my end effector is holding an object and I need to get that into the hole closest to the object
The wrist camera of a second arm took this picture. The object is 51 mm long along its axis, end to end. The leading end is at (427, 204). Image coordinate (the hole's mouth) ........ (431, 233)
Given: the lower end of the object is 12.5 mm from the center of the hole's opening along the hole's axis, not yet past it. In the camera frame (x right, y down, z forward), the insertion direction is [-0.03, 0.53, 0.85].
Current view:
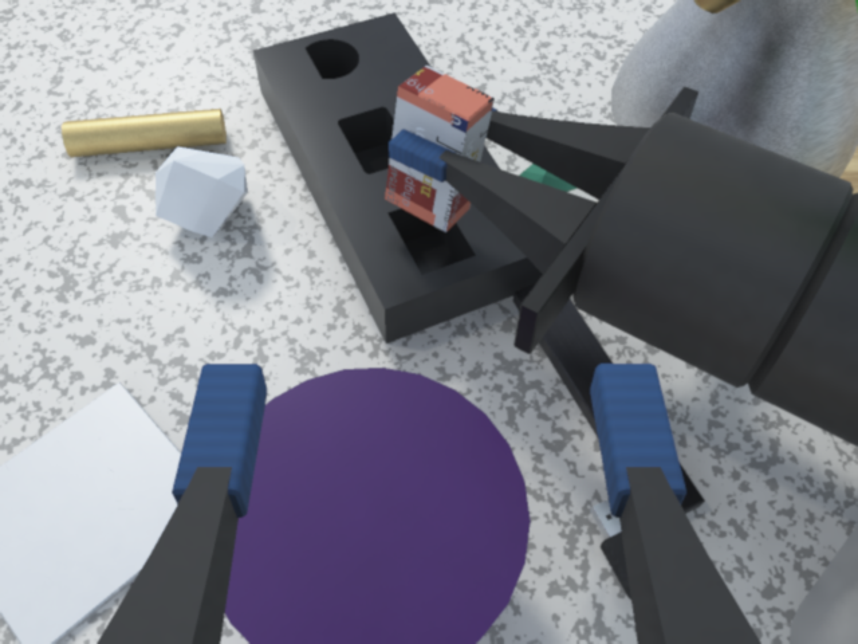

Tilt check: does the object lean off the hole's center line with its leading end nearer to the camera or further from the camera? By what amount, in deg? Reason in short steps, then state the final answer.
Leading end at (427, 204)
50 mm back along its center line: (446, 92)
If it were straight, that would be at (430, 105)
The difference has a component of 15.2 px further from the camera
At about 2.09 px/mm, that's 15.2 / 2.09 = 7.3 mm
Its top leans asin(7.3 / 50) = 8° that way, so its leading end points nearer to the camera
Final answer: 8° nearer

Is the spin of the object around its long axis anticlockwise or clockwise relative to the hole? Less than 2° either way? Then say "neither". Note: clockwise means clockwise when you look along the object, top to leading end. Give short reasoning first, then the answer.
Across its leading end, its midline runs from (398, 189) to (456, 220)
Matched to the hole, that would run from (413, 183) to (442, 227)
So it's rolled about 32° anticlockwise
Final answer: Anticlockwise

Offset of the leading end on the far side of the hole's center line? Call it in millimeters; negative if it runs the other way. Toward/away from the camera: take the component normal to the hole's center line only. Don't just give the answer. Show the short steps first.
Leading end at (427, 204), hole at (431, 233)
Gap along the axis ≈ 12.5 mm
Pushed straight in, it lands at (426, 225)
Its miss has a component of 8.0 px further from the camera
Scale that way ≈ 1.98 px/mm
Offset = 8.0 / 1.98 = 4.0 mm
Final answer: 4.0

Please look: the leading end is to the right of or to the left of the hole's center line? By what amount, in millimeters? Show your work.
Leading end at (427, 204), hole at (431, 233)
Gap along the axis ≈ 12.5 mm
Pushed straight in, it lands at (426, 225)
Its miss has a component of 4.8 px to the left
Scale that way ≈ 2.53 px/mm
Offset = 4.8 / 2.53 = 1.9 mm
Final answer: 1.9 mm left

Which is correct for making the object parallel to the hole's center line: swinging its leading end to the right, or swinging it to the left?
Right

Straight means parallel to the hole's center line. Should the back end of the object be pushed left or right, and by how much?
Left, 6°

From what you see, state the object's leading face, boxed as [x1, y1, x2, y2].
[387, 179, 467, 231]

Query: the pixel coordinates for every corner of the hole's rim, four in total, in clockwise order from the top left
(387, 212), (439, 195), (476, 255), (421, 275)

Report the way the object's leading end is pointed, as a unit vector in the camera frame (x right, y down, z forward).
[-0.13, 0.64, 0.76]

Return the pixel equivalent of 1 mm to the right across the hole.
2.5

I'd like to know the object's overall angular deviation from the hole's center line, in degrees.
10
